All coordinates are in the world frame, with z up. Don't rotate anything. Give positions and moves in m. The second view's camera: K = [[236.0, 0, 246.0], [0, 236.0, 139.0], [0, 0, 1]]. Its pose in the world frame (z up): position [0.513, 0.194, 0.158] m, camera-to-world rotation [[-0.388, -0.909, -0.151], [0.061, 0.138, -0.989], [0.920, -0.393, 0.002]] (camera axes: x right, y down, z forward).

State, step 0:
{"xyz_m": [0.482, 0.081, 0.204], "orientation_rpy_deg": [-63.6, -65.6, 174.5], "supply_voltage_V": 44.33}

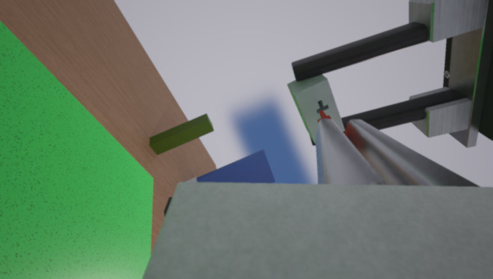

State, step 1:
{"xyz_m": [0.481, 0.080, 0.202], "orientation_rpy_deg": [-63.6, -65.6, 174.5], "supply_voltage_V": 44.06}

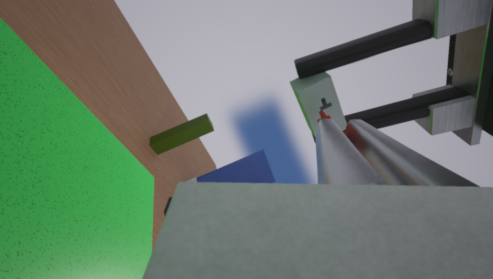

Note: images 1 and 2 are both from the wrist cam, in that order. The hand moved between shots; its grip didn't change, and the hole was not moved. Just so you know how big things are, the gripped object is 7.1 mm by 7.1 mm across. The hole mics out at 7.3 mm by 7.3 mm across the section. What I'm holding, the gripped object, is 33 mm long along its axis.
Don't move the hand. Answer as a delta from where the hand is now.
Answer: [0.000, 0.000, 0.000]
